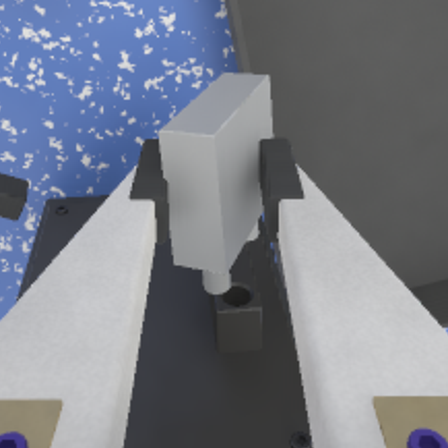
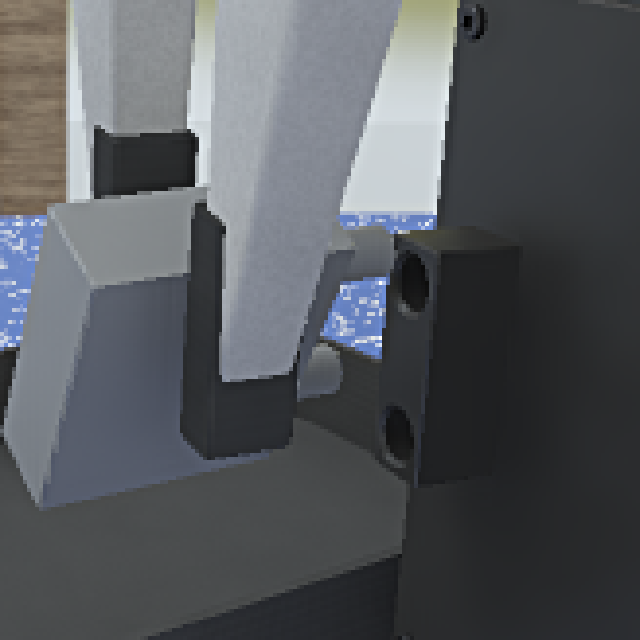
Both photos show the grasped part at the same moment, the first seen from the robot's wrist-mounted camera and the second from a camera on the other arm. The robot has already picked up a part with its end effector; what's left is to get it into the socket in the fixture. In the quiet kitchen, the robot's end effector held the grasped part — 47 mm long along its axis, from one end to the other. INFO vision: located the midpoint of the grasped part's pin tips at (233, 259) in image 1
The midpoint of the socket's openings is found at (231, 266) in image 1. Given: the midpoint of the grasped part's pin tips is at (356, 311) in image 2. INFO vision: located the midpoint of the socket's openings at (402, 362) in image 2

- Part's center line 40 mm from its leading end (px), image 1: (221, 124)
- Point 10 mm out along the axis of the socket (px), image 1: (231, 237)
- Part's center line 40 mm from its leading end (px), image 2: (92, 358)
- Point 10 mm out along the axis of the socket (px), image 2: (342, 369)
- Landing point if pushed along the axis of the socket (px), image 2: (410, 306)
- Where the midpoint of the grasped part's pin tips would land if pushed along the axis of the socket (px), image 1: (232, 286)
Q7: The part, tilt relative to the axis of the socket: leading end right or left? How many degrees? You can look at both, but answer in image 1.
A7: Right, 5°
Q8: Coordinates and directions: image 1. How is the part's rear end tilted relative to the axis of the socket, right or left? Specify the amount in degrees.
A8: Left, 5°
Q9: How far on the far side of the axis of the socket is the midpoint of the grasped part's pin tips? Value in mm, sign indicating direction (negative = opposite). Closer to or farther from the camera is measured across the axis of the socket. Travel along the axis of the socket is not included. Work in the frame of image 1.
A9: -8.5
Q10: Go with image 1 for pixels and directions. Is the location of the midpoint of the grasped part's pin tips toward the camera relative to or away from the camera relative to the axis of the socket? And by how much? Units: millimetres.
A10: Toward, 8.5 mm
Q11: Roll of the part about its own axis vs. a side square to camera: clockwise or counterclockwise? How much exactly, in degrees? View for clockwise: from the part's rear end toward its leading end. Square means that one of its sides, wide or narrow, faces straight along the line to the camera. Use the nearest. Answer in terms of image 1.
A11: Clockwise, 24°
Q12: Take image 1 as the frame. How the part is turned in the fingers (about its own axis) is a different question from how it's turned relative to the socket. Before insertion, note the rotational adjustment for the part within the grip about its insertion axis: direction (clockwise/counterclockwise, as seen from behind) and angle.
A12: Counterclockwise, 22°
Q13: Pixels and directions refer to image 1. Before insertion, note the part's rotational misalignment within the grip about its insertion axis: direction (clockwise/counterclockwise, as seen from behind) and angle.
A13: Clockwise, 22°
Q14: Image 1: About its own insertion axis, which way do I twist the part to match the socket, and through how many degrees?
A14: Counterclockwise, through 28 degrees.
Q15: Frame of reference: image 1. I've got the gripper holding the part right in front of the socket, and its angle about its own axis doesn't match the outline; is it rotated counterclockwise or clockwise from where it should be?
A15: It's rotated 28° clockwise from where it should be.
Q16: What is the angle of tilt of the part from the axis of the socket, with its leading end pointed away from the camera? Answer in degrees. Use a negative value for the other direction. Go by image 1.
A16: -2
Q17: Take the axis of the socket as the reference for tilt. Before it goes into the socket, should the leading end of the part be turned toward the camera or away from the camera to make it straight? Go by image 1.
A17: away
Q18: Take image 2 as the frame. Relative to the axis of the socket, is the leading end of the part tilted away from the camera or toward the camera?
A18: Away
